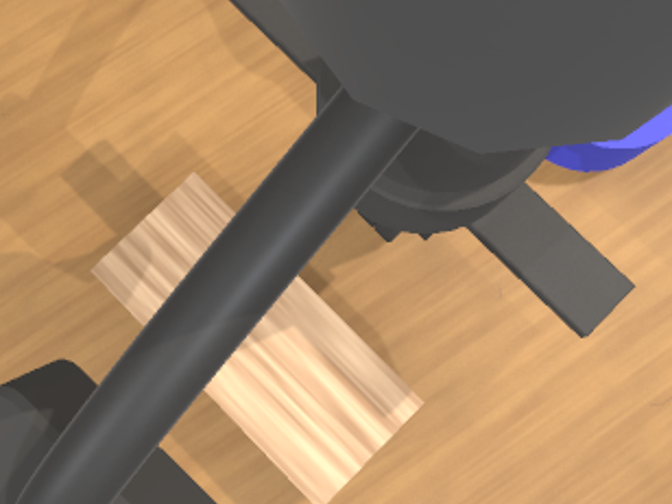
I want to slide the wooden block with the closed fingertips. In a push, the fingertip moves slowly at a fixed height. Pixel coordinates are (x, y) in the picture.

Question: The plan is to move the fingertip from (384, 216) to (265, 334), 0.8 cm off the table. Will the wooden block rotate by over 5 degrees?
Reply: No
